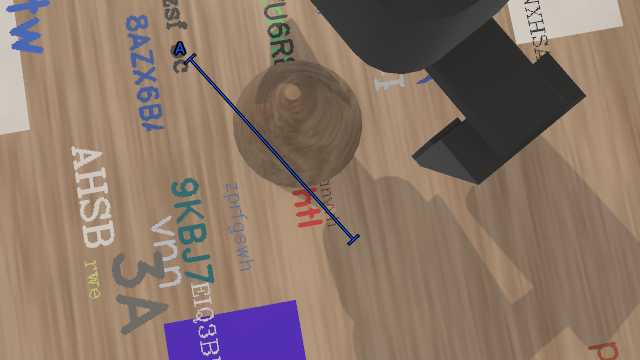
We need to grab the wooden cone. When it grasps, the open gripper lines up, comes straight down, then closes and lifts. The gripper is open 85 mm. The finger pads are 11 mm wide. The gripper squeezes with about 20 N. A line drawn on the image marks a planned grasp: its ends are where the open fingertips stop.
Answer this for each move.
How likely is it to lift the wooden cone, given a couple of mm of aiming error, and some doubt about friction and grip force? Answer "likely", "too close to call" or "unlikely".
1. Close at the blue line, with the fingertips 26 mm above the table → unlikely
